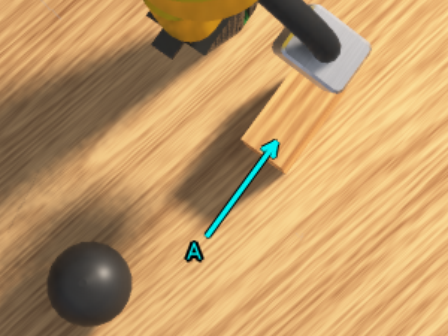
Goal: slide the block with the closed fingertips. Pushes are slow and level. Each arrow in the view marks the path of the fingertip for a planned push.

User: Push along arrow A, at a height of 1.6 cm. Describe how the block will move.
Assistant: It slides along with almost no turn.
